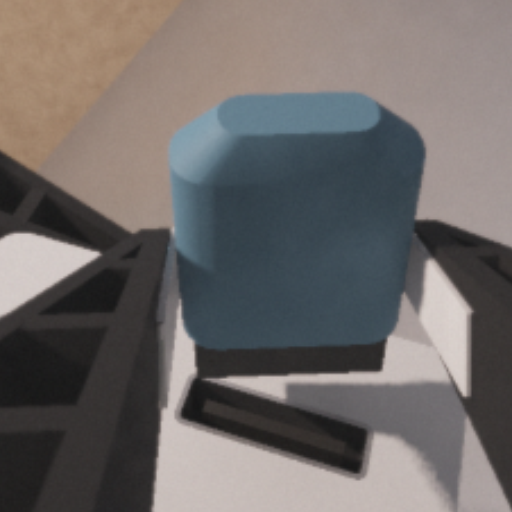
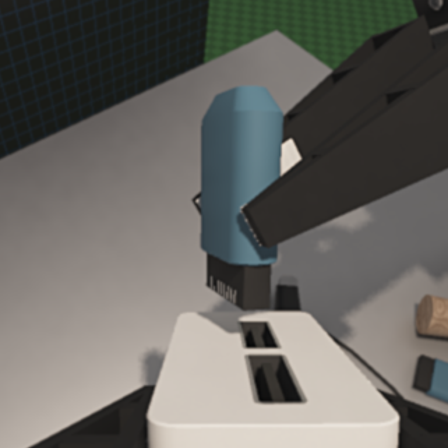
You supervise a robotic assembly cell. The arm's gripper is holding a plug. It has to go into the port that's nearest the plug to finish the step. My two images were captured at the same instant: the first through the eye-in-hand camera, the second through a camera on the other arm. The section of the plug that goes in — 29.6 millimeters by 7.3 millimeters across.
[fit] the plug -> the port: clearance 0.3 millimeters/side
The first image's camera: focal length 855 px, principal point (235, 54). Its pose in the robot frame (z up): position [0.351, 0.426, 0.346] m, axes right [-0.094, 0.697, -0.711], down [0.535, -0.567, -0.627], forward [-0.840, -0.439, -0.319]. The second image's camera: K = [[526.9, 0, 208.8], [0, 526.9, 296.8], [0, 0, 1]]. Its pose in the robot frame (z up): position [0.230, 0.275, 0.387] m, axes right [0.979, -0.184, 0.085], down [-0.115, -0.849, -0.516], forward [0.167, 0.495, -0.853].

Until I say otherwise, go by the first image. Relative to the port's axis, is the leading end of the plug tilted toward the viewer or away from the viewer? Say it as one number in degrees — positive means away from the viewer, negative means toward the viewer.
1
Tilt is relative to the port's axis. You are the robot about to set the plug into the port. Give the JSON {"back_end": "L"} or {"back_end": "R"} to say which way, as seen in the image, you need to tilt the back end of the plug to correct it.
{"back_end": "R"}
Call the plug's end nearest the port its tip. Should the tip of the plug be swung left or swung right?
It should be swung left.
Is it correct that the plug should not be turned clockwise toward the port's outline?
No
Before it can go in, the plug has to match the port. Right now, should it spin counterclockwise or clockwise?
clockwise
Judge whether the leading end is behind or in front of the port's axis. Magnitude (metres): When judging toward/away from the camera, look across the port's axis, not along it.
Behind, 0.0060 m
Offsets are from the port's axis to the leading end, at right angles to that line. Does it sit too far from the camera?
Yes.
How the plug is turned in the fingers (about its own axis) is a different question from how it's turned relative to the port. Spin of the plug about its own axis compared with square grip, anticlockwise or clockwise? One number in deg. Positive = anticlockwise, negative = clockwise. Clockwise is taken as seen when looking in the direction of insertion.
0
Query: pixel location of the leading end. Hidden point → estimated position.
(287, 356)
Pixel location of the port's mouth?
(273, 423)
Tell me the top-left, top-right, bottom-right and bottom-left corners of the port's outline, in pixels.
(193, 376), (369, 429), (360, 475), (178, 417)
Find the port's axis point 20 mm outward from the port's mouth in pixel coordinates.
(284, 352)
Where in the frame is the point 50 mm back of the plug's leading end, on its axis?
(297, 124)
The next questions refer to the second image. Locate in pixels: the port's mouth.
(257, 333)
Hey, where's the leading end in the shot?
(235, 296)
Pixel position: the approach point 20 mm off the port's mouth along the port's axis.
(257, 260)
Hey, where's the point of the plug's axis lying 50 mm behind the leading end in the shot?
(239, 100)
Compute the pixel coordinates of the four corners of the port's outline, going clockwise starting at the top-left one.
(240, 321), (266, 321), (278, 348), (246, 348)
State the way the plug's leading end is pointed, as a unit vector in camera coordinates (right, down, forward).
[-0.01, 0.97, 0.23]
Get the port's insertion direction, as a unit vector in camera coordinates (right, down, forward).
[0.01, 0.99, 0.17]
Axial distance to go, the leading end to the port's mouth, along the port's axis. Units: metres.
0.0102 m
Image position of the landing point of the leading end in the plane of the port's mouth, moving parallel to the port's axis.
(235, 333)
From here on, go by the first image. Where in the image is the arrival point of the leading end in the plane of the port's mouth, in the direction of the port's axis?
(282, 391)
